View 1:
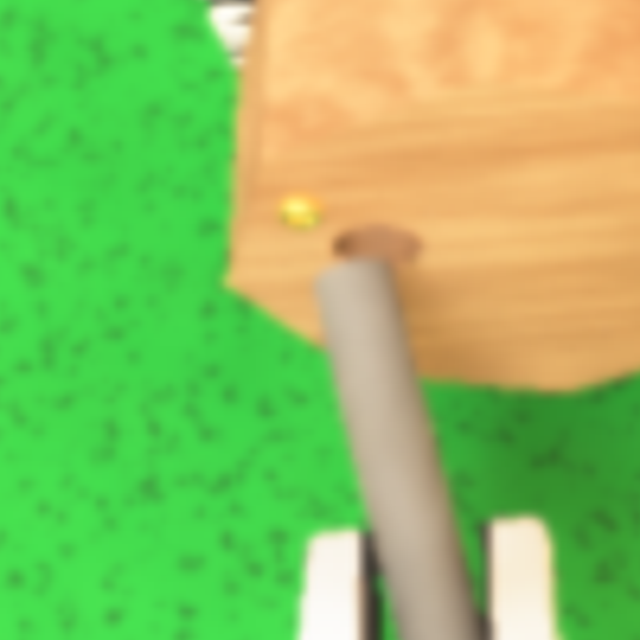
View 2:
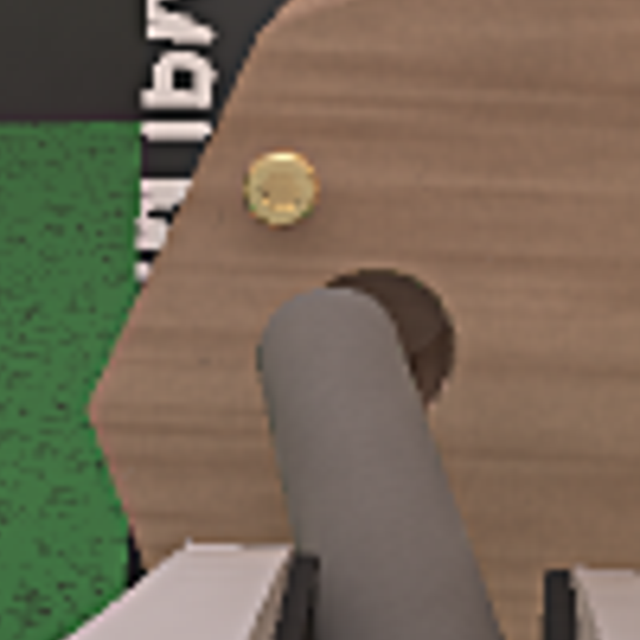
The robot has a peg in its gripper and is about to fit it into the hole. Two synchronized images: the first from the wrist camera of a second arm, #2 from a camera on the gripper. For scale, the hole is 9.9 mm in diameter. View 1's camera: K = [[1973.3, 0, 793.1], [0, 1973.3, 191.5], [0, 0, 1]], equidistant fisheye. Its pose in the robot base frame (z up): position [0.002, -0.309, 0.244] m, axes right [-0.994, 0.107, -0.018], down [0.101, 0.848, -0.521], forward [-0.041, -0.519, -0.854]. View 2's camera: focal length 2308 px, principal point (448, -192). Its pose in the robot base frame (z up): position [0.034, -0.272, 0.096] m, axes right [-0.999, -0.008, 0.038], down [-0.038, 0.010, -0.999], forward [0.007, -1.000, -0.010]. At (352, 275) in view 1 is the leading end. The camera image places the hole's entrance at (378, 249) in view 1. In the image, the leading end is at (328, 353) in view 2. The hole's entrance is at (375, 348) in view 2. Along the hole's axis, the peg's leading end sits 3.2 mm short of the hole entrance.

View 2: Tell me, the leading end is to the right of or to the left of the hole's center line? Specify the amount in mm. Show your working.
Leading end at (328, 353), hole at (375, 348)
Gap along the axis ≈ 3.2 mm
Pushed straight in, it lands at (331, 341)
Its miss has a component of 44.6 px left
Scale that way ≈ 15.56 px/mm
Offset = 44.6 / 15.56 = 2.9 mm
Answer: 2.9 mm left
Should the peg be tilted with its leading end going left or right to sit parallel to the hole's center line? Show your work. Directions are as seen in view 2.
Leading end at (328, 353)
30 mm back along its center line: (399, 613)
If it were straight, that would be at (288, 502)
The difference has a component of 110.0 px right
At about 19.95 px/mm, that's 110.0 / 19.95 = 5.5 mm
Its back end leans asin(5.5 / 30) = 11° that way, so its leading end points left
Answer: right
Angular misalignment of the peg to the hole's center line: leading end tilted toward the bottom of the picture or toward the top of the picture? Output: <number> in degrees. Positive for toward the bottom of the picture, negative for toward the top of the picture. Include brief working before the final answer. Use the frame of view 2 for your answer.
Leading end at (328, 353)
30 mm back along its center line: (399, 613)
If it were straight, that would be at (288, 502)
The difference has a component of 118.3 px toward the bottom of the picture
At about 19.9 px/mm, that's 118.3 / 19.9 = 5.9 mm
Its back end leans asin(5.9 / 30) = 11° that way, so its leading end points toward the top of the picture
Answer: -11
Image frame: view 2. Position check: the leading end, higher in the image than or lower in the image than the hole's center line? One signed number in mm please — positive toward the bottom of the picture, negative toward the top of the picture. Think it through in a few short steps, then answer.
Leading end at (328, 353), hole at (375, 348)
Gap along the axis ≈ 3.2 mm
Pushed straight in, it lands at (331, 341)
Its miss has a component of 7.3 px toward the top of the picture
Scale that way ≈ 15.53 px/mm
Offset = 7.3 / 15.53 = 0.5 mm
Answer: -0.5
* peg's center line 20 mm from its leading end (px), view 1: (393, 448)
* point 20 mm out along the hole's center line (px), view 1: (378, 413)
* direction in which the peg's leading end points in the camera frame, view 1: [-0.29, -0.90, 0.33]
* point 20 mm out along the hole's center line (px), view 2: (359, 436)
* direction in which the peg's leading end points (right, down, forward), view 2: [-0.17, -0.21, 0.96]
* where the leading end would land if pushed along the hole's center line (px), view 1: (352, 250)
